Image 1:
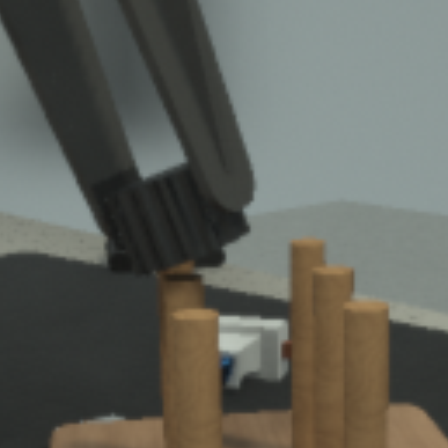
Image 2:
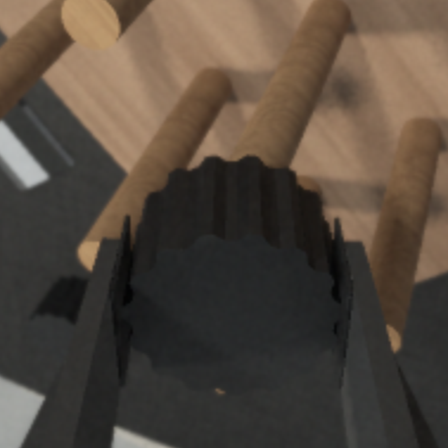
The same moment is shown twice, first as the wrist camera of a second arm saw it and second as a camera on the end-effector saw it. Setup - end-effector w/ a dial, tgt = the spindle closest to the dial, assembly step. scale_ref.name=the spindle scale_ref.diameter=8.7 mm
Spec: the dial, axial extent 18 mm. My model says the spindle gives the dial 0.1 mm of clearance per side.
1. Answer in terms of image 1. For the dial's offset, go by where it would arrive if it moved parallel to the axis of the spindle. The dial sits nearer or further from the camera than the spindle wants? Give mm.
Further, 2.8 mm.
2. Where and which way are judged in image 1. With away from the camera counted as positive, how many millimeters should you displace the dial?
-2.8 mm
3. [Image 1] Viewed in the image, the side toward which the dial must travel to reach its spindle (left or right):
Left
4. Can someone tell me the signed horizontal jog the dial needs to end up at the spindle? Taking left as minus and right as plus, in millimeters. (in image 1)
-2.1 mm
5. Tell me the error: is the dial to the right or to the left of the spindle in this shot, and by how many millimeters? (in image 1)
To the right, 2.1 millimeters
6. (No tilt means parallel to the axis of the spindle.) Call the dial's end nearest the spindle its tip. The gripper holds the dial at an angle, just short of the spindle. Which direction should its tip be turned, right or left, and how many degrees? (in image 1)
Left, 19 degrees
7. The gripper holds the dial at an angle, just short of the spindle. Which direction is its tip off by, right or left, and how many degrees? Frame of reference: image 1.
Right, 19 degrees
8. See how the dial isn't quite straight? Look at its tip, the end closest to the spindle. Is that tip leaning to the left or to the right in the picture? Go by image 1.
Right
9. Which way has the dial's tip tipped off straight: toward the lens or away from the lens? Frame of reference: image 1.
Toward the lens, by 4°.
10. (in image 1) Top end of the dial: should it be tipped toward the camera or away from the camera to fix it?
toward
